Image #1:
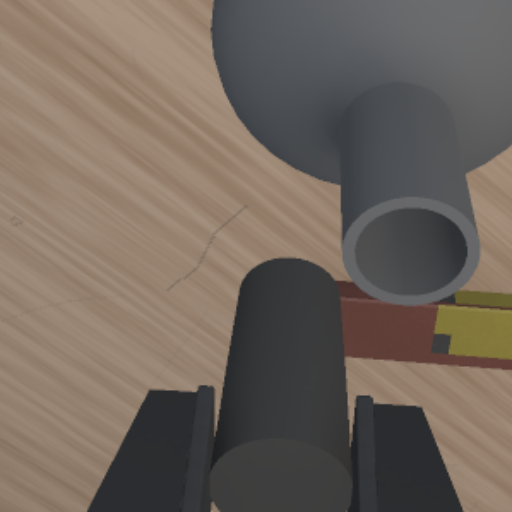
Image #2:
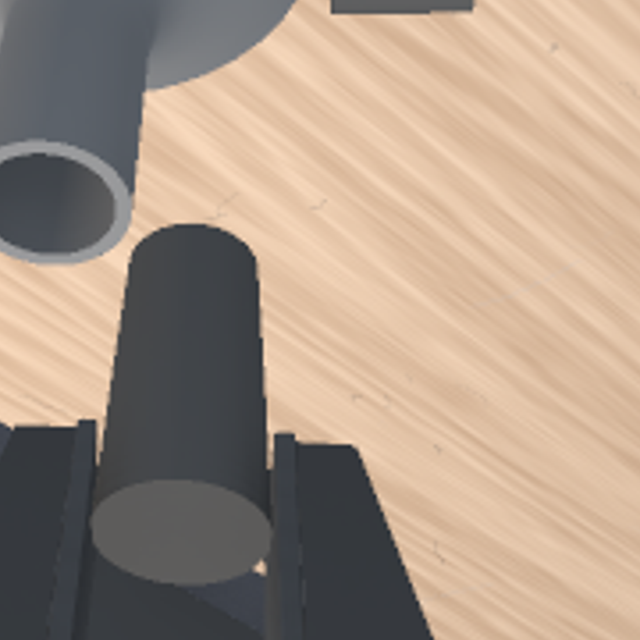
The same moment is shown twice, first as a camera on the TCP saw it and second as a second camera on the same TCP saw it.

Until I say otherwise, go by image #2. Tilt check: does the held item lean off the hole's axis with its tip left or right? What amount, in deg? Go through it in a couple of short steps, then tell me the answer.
Tip at [193, 269]
20 mm back along its center line: [183, 472]
If it were straight, that would be at [183, 472]
The difference has a component of 0.0 px right
At about 13.53 px/mm, that's 0.0 / 13.53 = 0.0 mm
Its back end leans asin(0.0 / 20) = 0° that way
=> 0°
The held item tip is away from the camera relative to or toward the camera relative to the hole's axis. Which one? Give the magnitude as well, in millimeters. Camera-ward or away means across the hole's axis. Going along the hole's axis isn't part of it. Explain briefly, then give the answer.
Image #2: tip at [193, 269], hole at [46, 205]
Image #1: tip at [289, 297], hole at [410, 252]
Let g be the gap along the axis, d the offset away from image #2's camera, and s the offset to the right in image #2
s ≈ 13.7 mm
In image #2 it looks 3.2 mm out along the axis: 0.71 g + 0.7 d - 0.06 s = 3.2
In image #1 it looks 3.7 mm out along the axis: 0.64 g - 0.74 d - 0.2 s = 3.7
Solving: g = 7.7 mm, d = -2.1 mm
=> toward, 2.1 mm
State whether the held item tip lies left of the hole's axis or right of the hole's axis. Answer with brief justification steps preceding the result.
Tip at [193, 269], hole at [46, 205]
Gap along the axis ≈ 7.7 mm
Pushed straight in, it lands at [196, 206]
Its miss has a component of 148.9 px right
Scale that way ≈ 10.84 px/mm
Offset = 148.9 / 10.84 = 13.7 mm
=> right
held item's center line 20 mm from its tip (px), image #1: [282, 443]
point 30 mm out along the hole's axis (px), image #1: [435, 468]
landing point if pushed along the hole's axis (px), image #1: [291, 252]
